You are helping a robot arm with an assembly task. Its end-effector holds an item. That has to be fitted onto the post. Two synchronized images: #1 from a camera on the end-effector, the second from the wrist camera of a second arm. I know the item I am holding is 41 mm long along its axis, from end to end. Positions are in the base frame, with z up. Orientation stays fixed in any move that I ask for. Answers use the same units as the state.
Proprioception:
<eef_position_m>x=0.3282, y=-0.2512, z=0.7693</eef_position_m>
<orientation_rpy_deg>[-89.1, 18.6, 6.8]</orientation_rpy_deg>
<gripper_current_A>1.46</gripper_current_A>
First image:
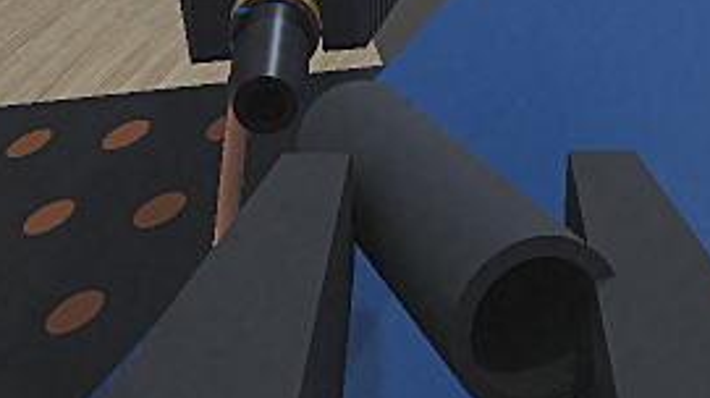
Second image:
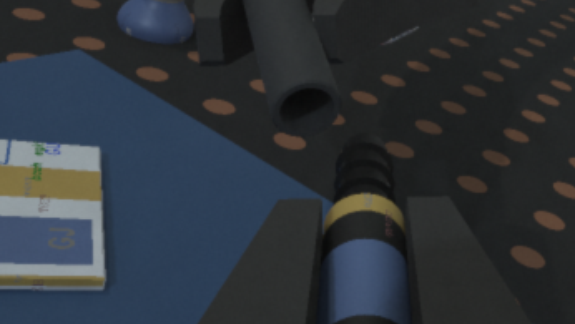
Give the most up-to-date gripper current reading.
1.46 A
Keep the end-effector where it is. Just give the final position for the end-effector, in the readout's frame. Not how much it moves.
x=0.3282, y=-0.2512, z=0.7693
